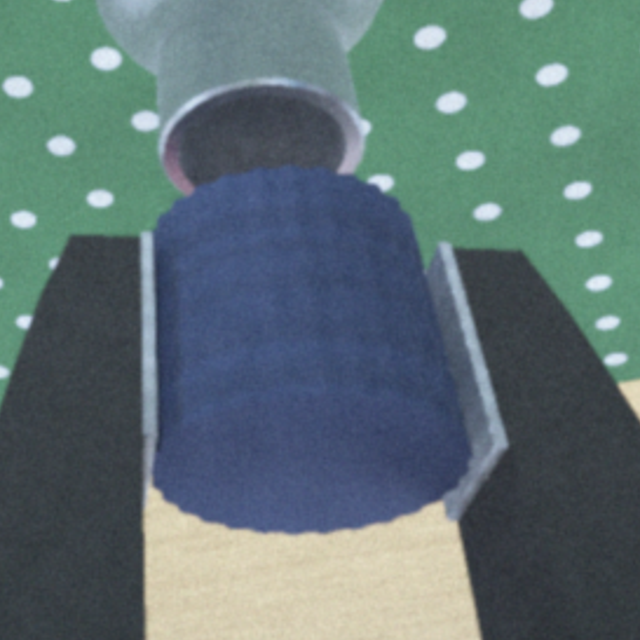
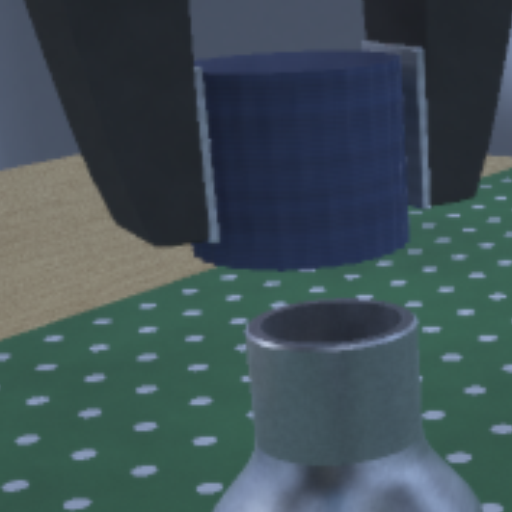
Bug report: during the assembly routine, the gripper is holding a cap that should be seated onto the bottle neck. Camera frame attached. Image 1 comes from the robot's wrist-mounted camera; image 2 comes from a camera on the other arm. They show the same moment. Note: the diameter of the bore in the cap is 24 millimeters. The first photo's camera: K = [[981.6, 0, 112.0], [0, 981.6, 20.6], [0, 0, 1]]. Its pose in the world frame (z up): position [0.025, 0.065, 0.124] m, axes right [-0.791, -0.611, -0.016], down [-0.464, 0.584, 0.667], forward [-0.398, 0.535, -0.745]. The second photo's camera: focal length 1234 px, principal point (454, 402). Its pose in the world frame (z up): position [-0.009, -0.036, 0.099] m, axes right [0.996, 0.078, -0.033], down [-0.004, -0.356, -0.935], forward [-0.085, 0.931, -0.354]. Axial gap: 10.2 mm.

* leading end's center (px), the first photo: (278, 251)
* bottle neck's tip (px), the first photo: (261, 153)
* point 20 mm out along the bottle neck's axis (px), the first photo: (281, 308)
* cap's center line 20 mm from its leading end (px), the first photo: (302, 429)
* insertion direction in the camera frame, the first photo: [0.02, -0.67, 0.75]
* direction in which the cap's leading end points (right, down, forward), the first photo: [0.02, -0.67, 0.75]
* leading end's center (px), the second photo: (302, 243)
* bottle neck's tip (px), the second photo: (331, 321)
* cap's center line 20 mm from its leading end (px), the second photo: (290, 92)
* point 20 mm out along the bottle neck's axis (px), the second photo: (320, 174)
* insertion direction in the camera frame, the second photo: [0.03, 0.93, 0.35]
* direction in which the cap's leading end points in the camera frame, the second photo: [0.03, 0.93, 0.35]
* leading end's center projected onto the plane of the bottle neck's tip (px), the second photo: (307, 315)
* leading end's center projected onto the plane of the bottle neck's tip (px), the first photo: (269, 178)
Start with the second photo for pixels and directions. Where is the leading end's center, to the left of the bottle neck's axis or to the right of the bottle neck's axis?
left
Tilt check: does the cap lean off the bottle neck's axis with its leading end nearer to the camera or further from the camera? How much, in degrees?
0°
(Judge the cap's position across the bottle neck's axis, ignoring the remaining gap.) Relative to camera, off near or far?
Far
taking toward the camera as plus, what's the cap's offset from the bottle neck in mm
-3 mm
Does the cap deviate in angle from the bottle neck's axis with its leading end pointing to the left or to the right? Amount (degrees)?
0°
